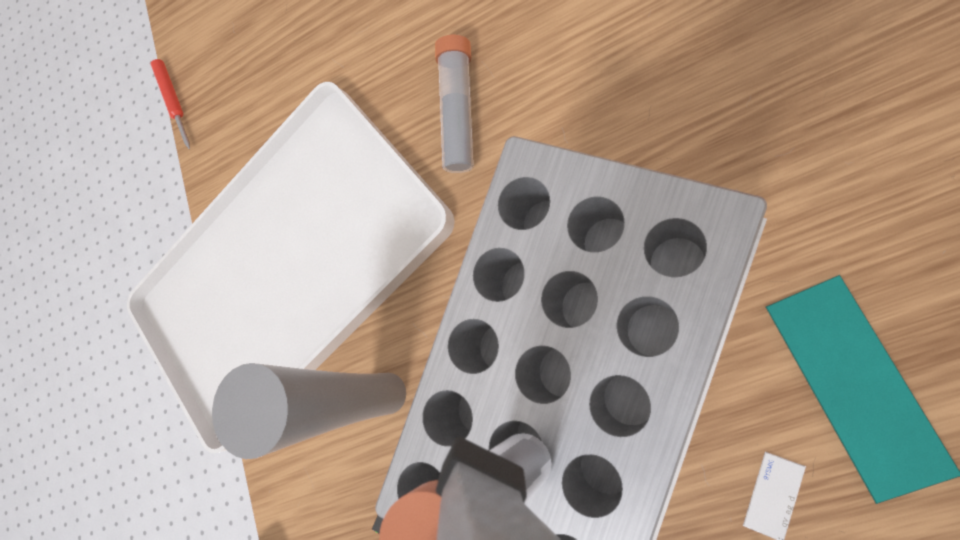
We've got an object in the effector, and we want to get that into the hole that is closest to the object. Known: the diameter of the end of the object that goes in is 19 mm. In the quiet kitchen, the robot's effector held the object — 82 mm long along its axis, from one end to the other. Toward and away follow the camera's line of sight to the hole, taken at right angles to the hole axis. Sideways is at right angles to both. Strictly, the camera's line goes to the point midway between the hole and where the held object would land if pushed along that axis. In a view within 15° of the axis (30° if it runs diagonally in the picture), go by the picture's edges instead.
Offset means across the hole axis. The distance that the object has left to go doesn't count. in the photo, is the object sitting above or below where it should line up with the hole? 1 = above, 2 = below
2
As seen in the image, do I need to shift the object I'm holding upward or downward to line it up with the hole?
upward
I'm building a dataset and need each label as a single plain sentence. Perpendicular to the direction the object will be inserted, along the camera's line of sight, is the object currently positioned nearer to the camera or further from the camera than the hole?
It is positioned nearer to the camera.
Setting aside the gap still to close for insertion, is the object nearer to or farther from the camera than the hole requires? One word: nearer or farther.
nearer
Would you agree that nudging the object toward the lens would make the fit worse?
Yes
